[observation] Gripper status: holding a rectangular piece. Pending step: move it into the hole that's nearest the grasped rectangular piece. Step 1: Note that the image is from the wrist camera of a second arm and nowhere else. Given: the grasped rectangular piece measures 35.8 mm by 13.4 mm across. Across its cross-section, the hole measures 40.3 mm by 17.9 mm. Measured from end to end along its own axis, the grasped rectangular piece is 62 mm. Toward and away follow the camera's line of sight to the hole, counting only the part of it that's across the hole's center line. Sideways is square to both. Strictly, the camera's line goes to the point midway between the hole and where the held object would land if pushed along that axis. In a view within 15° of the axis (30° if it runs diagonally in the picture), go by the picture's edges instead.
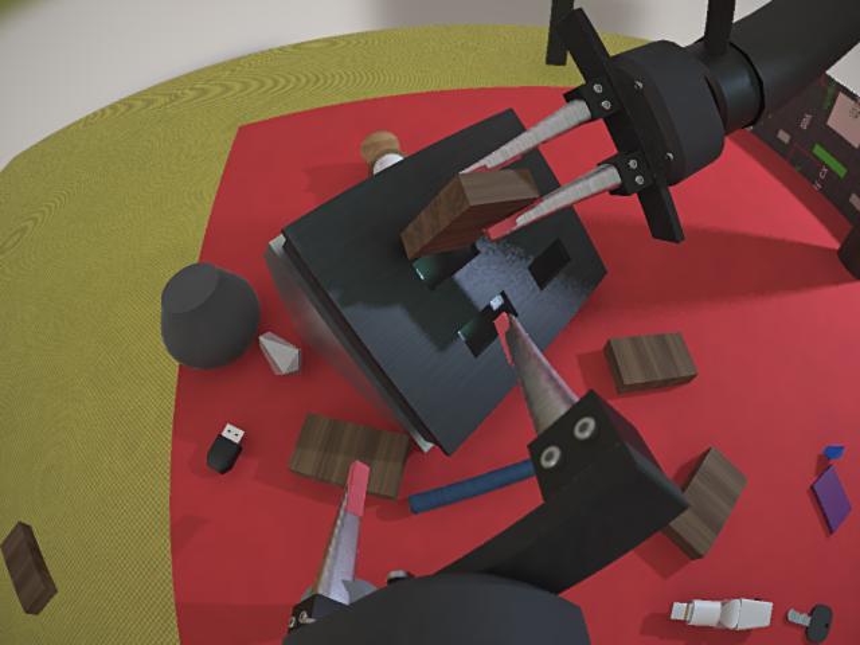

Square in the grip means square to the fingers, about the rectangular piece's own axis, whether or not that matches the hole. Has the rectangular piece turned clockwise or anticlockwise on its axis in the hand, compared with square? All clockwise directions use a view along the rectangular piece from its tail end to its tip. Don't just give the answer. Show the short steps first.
Across its tip, its midline runs from (431, 228) to (439, 252)
Square in the fingers, that would run from (427, 230) to (443, 250)
So it's rolled about 21° clockwise
Final answer: Clockwise
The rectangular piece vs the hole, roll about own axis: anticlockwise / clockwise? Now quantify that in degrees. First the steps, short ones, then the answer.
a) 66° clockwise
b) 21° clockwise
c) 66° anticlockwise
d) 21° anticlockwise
Across its tip, its midline runs from (431, 228) to (439, 252)
Matched to the hole, that would run from (427, 230) to (443, 250)
So it's rolled about 21° clockwise
Final answer: b
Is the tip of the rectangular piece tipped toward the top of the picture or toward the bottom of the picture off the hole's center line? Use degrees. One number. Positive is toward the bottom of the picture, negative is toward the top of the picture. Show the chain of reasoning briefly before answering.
Tip at (435, 240)
50 mm back along its center line: (485, 198)
If it were straight, that would be at (495, 210)
The difference has a component of 15.0 px toward the top of the picture
At about 2.42 px/mm, that's 15.0 / 2.42 = 6.2 mm
Its tail end leans asin(6.2 / 50) = 7° that way, so its tip points toward the bottom of the picture
Final answer: 7
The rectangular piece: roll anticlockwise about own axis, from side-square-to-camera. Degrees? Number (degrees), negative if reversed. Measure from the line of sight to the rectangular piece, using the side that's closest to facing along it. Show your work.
Across its tip, its midline runs from (431, 228) to (439, 252)
Square to the camera, that would run from (426, 230) to (443, 250)
So it's rolled about 25° clockwise
Final answer: -25
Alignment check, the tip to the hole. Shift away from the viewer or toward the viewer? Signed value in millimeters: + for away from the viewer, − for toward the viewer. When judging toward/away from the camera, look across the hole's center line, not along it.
4.8
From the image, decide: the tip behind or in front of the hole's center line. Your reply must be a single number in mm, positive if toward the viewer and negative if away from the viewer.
4.8
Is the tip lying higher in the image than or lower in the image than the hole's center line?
Higher
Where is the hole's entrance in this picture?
(448, 258)
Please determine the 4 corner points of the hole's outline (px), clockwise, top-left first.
(412, 263), (463, 226), (480, 253), (431, 293)
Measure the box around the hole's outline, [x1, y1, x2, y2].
[412, 226, 480, 293]
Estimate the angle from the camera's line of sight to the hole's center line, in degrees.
35°
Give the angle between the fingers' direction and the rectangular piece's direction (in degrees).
62°
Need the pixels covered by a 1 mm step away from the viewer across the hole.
1.6
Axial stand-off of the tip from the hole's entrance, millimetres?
3.0 mm
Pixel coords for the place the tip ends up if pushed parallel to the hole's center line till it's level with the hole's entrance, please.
(432, 242)
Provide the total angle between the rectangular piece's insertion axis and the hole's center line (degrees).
7°
